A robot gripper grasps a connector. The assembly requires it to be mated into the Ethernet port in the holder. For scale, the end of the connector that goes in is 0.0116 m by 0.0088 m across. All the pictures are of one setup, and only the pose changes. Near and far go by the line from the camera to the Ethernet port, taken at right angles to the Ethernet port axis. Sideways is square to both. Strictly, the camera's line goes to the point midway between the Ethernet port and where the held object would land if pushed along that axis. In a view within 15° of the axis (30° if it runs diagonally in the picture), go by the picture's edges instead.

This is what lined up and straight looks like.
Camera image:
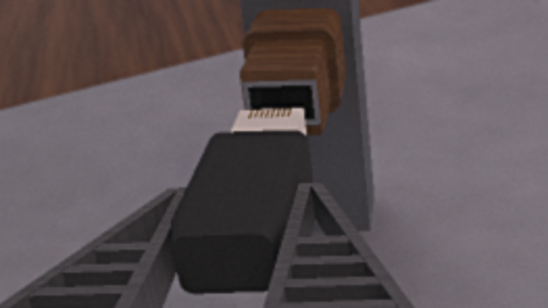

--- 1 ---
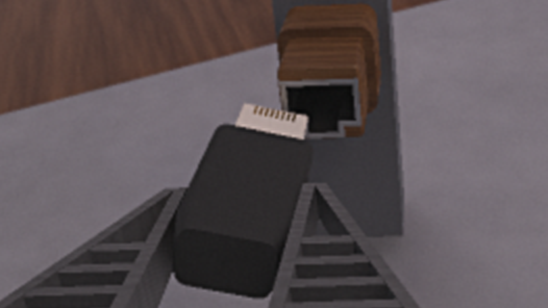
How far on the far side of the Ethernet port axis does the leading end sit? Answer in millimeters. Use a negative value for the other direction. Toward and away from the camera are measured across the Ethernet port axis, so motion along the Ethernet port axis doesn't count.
6.3
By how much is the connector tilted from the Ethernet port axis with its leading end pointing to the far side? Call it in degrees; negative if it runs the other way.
0
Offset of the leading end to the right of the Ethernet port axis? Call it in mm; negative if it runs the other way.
-7.1
